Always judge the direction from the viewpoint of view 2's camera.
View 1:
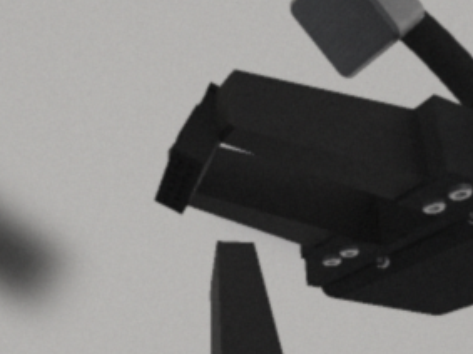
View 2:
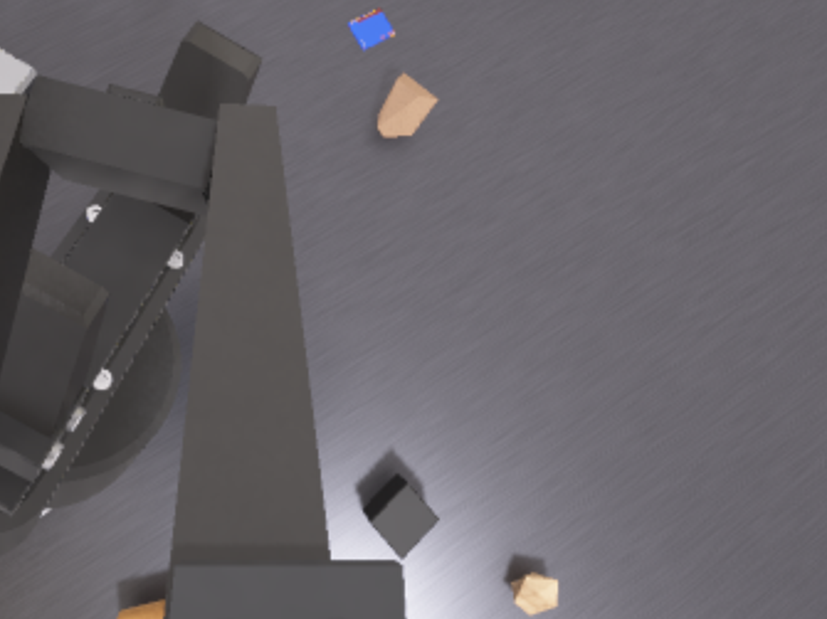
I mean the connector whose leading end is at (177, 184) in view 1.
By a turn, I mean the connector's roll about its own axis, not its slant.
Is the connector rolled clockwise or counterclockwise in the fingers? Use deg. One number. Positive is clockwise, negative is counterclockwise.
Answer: 12
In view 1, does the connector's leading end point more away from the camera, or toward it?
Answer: toward
